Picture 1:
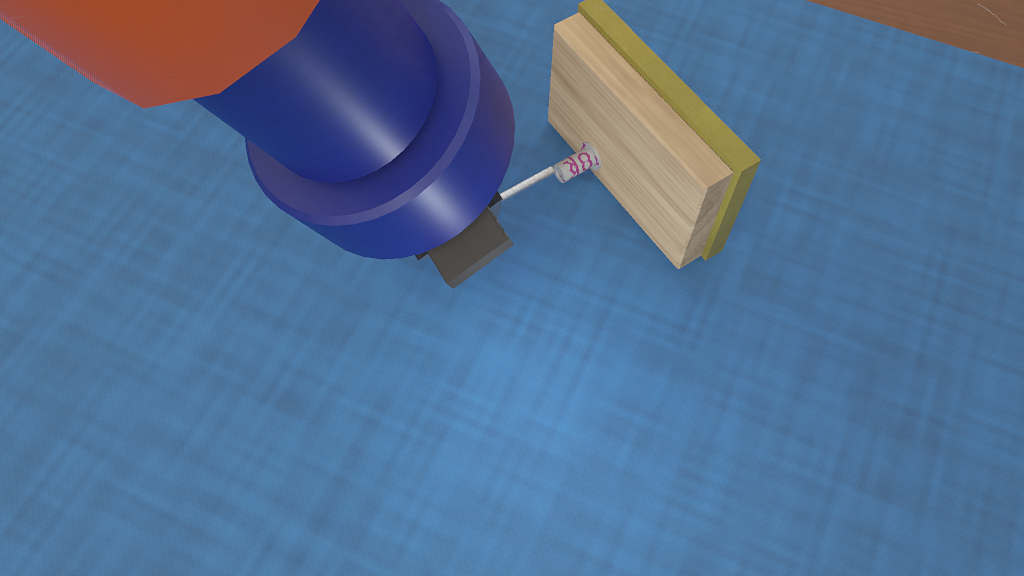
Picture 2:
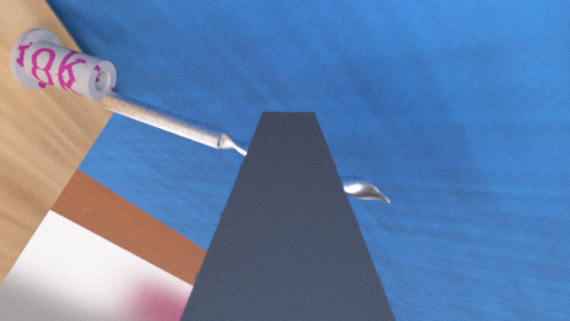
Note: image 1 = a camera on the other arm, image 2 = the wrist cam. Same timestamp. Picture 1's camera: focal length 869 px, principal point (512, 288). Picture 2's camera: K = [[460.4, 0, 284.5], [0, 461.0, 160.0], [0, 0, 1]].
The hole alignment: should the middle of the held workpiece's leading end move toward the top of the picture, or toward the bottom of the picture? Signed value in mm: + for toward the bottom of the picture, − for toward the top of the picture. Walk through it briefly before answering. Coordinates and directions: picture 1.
Leading end at (553, 169), hole at (558, 173)
Gap along the axis ≈ 2.0 mm
Pushed straight in, it lands at (557, 167)
Its miss has a component of 6.4 px toward the top of the picture
Scale that way ≈ 2.63 px/mm
Offset = 6.4 / 2.63 = 2.4 mm
Answer: 2.4

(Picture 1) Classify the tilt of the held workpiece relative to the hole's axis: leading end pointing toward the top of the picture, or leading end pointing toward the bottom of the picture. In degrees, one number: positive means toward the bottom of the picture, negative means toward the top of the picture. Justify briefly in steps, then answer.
Leading end at (553, 169)
20 mm back along its center line: (509, 193)
If it were straight, that would be at (509, 193)
The difference has a component of 0.1 px toward the top of the picture
At about 2.69 px/mm, that's 0.1 / 2.69 = 0.0 mm
Its tail end leans asin(0.0 / 20) = 0° that way
Answer: 0

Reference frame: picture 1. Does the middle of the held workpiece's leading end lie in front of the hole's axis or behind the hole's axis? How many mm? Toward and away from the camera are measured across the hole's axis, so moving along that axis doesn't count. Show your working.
Picture 1: leading end at (553, 169), hole at (558, 173)
Picture 2: leading end at (106, 99), hole at (102, 81)
Let g be the gap along the axis, d the offset away from picture 1's camera, and s the offset downward in picture 1
s ≈ -2.4 mm
In picture 1 it looks 1.2 mm out along the axis: 0.93 g + 0.38 d = 1.2
In picture 2 it looks 3.0 mm across the axis (down is positive): -0.57 d - 0.82 s = 3.0
Solving: g = 2.0 mm, d = -1.8 mm
Answer: 1.8 mm in front
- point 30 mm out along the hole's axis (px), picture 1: (493, 209)
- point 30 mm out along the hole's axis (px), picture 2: (247, 129)
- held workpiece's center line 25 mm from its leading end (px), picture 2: (225, 141)
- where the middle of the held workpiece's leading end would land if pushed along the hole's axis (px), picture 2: (98, 96)

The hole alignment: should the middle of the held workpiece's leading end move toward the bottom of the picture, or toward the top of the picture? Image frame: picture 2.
up

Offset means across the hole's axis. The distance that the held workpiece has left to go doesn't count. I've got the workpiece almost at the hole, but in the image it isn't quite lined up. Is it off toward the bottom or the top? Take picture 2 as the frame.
bottom
